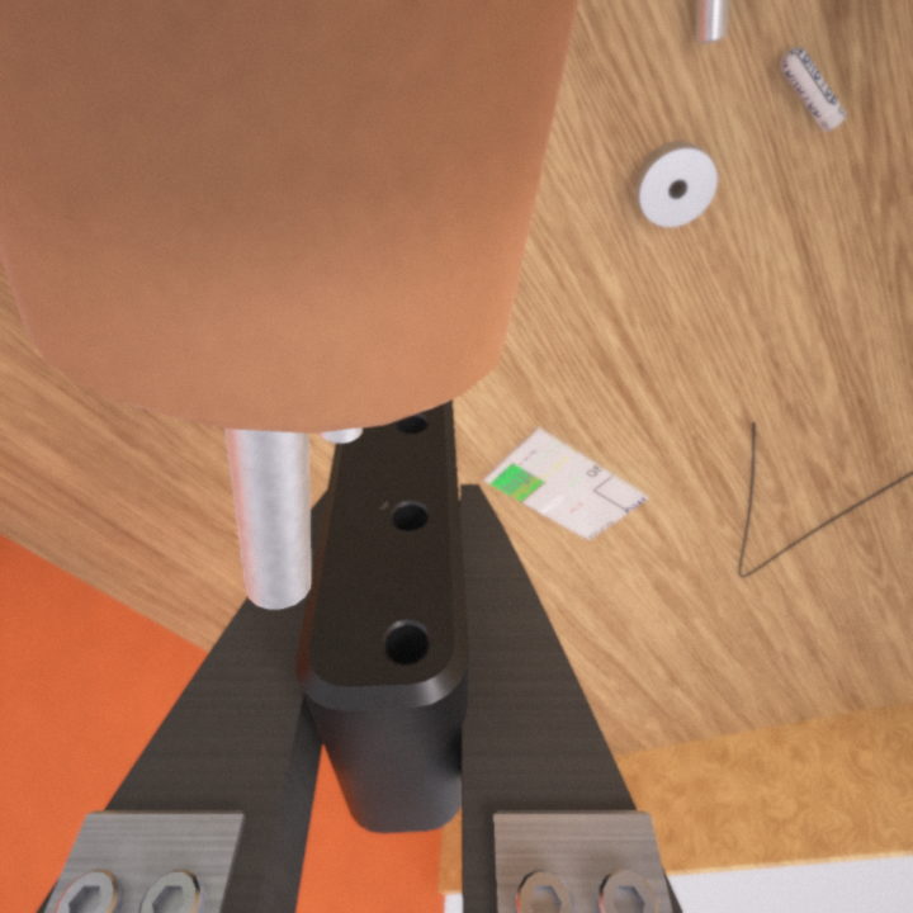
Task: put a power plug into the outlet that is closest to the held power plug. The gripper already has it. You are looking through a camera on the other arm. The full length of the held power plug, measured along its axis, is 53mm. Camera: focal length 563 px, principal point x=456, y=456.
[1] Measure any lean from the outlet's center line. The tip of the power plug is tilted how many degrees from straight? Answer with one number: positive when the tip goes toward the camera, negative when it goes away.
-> +2°
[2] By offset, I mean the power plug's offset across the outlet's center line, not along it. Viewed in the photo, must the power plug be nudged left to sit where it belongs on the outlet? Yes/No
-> No
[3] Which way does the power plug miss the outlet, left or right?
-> left
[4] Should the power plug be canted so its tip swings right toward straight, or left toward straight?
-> Right
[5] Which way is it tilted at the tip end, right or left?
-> left
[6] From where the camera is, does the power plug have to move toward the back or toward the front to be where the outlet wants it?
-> back
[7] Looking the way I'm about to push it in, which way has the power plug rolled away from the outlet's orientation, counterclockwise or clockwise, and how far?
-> Clockwise, 6°.
